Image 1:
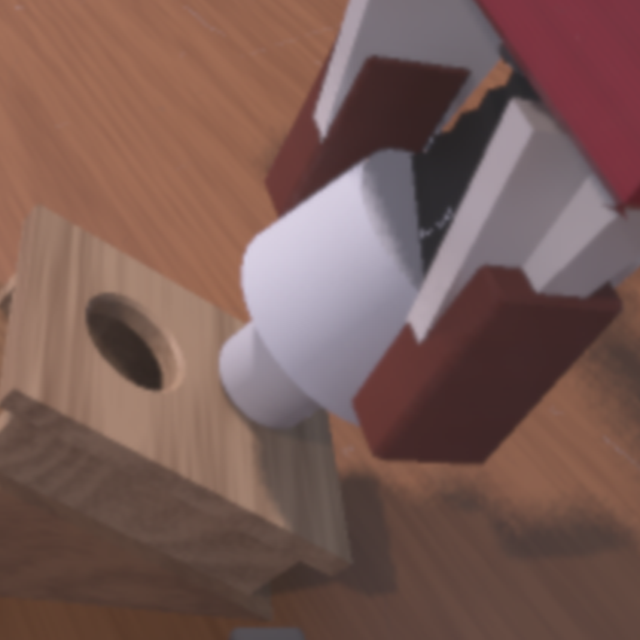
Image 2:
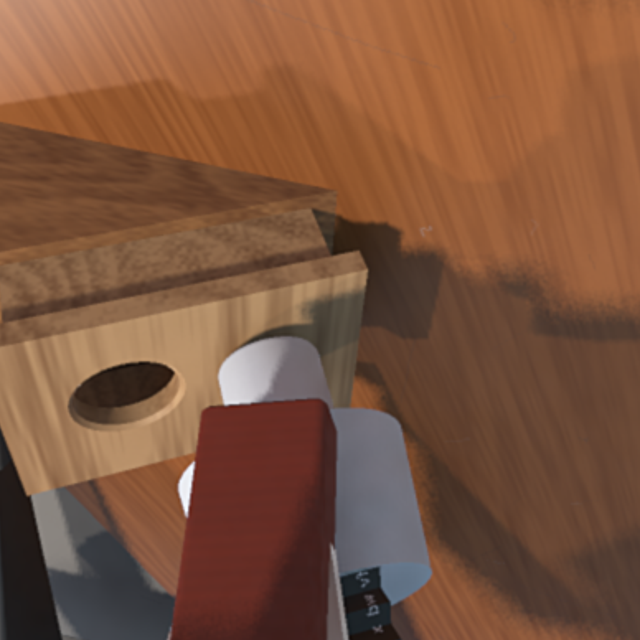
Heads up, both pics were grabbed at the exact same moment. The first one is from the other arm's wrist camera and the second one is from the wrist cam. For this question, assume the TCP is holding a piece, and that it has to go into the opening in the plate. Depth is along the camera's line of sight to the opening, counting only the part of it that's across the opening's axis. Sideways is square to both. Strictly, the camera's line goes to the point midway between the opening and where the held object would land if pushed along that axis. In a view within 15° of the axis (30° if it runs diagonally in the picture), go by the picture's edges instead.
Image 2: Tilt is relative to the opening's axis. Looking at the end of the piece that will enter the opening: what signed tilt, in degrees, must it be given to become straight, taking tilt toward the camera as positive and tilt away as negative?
-7.0°
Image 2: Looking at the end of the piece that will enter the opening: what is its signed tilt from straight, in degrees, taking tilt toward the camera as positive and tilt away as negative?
7.0°
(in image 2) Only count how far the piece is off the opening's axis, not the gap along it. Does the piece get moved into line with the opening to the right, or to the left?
left
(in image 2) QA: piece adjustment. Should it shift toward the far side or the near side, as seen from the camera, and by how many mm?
Far side, 1.2 mm
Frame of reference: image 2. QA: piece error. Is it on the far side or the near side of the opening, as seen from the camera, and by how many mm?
Near side, 1.2 mm
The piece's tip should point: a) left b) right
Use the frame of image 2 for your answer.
a
